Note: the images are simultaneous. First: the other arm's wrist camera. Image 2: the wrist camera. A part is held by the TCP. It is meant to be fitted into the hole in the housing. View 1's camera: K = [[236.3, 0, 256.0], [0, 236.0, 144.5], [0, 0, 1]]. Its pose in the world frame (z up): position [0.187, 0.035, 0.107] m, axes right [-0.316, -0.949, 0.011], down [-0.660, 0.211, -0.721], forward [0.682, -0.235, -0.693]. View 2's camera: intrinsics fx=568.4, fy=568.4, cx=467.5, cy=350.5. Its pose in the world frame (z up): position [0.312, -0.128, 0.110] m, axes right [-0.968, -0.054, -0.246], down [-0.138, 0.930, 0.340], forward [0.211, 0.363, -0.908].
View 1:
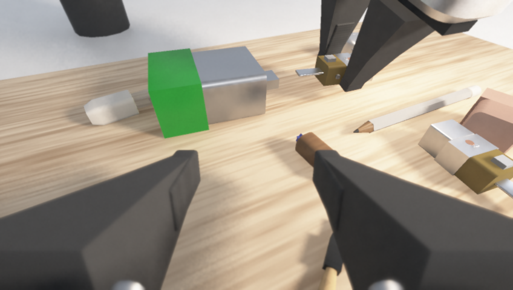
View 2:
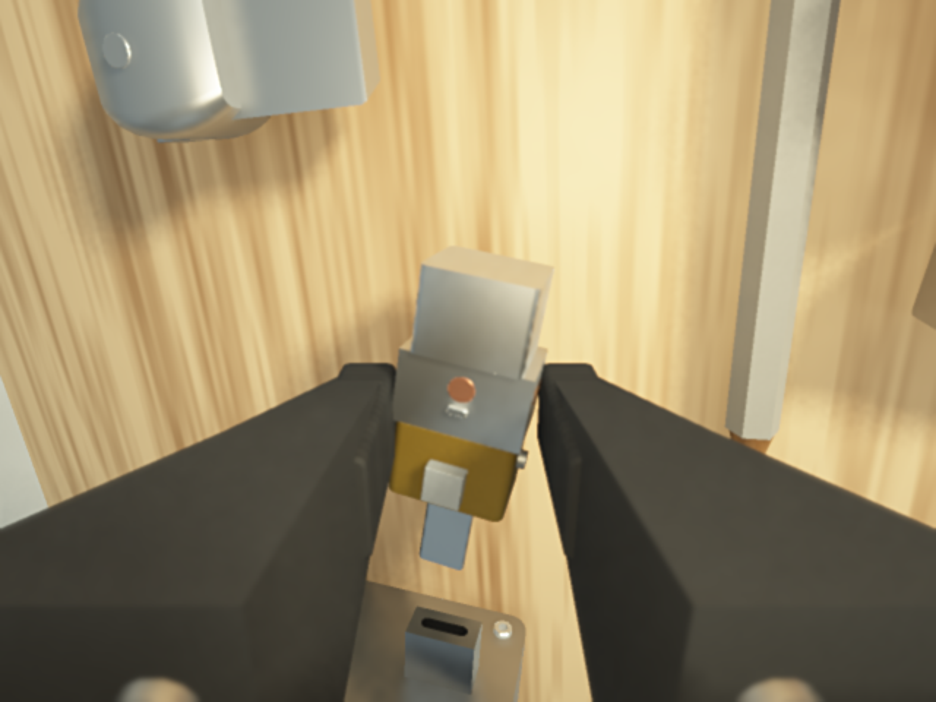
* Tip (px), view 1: (297, 73)
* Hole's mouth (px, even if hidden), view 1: (275, 78)
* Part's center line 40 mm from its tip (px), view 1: (345, 68)
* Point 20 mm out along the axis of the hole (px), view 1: (299, 75)
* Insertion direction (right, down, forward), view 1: [-0.95, 0.21, -0.24]
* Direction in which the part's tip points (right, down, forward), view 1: [-0.97, 0.14, -0.17]
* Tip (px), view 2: (441, 561)
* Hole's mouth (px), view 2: (444, 626)
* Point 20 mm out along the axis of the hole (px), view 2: (448, 551)
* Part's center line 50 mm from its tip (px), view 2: (481, 327)
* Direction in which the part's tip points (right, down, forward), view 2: [-0.15, 0.91, 0.38]
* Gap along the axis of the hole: 18.3 mm
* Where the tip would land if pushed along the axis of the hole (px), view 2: (438, 631)
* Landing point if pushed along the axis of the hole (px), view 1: (274, 76)

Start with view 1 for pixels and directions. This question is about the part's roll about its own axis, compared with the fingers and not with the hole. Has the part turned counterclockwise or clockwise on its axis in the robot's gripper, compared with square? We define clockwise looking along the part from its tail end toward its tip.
Clockwise

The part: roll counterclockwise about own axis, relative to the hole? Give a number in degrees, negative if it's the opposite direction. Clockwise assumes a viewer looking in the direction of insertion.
-1

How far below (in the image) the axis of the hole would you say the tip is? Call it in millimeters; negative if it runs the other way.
-1.7

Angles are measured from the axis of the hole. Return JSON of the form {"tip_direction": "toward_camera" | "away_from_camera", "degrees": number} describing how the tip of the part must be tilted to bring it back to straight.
{"tip_direction": "toward_camera", "degrees": 5}

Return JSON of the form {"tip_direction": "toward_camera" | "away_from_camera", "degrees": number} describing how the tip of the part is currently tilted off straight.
{"tip_direction": "away_from_camera", "degrees": 5}

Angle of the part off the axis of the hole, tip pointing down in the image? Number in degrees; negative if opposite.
-3

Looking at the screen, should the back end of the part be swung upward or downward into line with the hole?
upward
